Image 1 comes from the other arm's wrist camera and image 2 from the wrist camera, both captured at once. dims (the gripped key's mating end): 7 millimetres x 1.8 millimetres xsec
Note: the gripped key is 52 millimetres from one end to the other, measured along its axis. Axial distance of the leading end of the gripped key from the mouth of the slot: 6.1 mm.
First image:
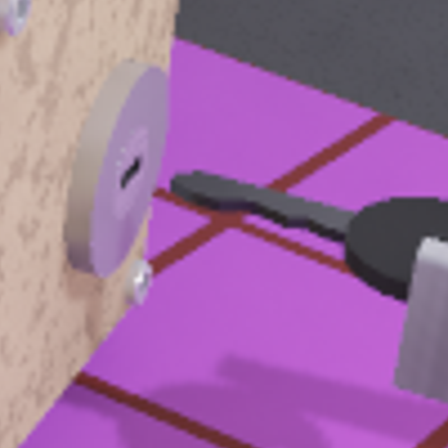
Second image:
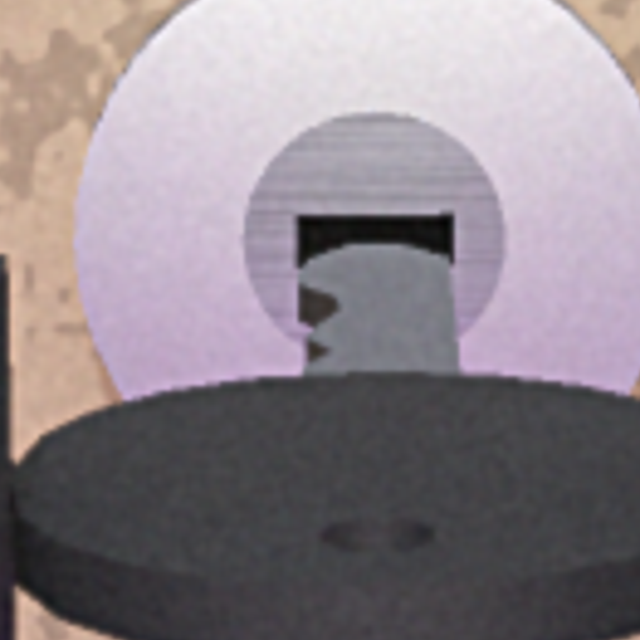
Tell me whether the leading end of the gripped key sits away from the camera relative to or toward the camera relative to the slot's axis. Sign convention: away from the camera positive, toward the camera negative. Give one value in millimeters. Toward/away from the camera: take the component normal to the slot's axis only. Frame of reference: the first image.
0
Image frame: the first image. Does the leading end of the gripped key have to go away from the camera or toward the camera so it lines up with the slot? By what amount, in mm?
0 mm
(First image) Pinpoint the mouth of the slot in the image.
(130, 172)
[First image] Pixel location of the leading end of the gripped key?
(173, 181)
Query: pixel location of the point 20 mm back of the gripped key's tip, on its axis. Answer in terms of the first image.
(313, 218)
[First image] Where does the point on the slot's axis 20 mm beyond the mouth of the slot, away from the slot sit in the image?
(269, 209)
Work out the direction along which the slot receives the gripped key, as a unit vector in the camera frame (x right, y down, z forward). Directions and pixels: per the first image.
[-0.94, -0.27, 0.22]
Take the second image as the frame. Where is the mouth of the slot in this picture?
(374, 240)
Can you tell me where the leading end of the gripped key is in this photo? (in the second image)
(374, 262)
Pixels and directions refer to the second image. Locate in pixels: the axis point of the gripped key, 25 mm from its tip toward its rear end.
(376, 405)
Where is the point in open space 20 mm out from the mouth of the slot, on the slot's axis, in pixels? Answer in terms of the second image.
(375, 343)
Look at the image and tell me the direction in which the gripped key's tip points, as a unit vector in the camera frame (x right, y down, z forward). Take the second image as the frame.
[0.01, -0.13, 0.99]
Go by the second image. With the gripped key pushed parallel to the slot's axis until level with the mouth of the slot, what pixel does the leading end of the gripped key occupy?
(374, 234)
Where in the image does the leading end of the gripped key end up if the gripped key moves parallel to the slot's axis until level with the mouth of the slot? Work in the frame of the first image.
(131, 170)
